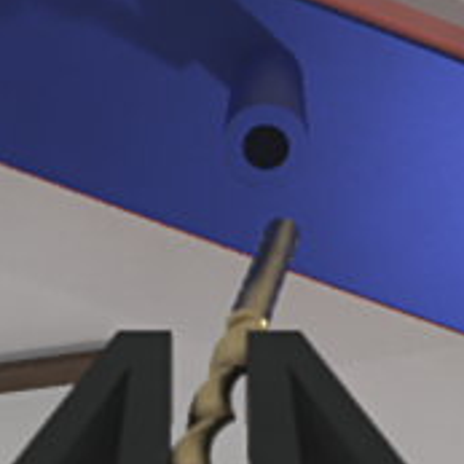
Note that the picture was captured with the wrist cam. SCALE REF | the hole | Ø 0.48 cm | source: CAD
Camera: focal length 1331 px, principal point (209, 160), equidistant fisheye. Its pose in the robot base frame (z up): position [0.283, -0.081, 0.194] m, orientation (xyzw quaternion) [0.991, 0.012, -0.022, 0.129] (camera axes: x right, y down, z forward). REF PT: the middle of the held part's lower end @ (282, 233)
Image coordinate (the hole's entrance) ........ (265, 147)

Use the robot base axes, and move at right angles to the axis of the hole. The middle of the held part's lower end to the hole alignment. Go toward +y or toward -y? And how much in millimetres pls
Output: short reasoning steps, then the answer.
Move to the right ≈ -1.7 mm, along [1.00, 0.03, 0.00]
Move further from the camera ≈ -8.4 mm, along [0.03, -1.00, 0.00]
y: -1.7 × 0.03 + -8.4 × -1.0 = 8.3 mm
Answer: +y, 8.3 mm
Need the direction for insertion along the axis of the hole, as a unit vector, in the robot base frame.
[0.00, 0.00, -1.00]
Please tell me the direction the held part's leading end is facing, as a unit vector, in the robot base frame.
[0.13, 0.03, -0.99]
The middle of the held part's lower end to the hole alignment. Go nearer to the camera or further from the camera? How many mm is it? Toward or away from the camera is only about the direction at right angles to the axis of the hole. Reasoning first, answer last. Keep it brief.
Leading end at (282, 233), hole at (265, 147)
Gap along the axis ≈ 2.4 mm
Pushed straight in, it lands at (282, 226)
Its miss has a component of 78.7 px further from the camera
Scale that way ≈ 9.38 px/mm
Offset = 78.7 / 9.38 = 8.4 mm
Answer: Nearer, 8.4 mm
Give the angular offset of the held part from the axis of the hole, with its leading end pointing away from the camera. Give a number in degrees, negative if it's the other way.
-1
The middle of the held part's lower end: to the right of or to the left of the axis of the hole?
Right
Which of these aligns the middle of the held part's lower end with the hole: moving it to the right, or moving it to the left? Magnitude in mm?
Left, 1.7 mm
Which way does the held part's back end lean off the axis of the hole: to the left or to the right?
Left
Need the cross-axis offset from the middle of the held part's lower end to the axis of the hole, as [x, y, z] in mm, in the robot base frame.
[-1.9, 8.3, 0.0]
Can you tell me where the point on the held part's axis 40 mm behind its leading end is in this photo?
(214, 409)
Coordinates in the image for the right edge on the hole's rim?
(289, 147)
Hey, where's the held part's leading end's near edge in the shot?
(282, 216)
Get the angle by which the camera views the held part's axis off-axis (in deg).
20 degrees
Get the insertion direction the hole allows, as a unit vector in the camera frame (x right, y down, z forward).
[0.05, -0.26, 0.97]
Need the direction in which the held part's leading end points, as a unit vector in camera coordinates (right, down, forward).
[0.18, -0.27, 0.95]
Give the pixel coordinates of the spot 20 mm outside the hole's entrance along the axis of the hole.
(264, 203)
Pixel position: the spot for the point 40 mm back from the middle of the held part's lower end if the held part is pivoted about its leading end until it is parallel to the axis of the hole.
(284, 401)
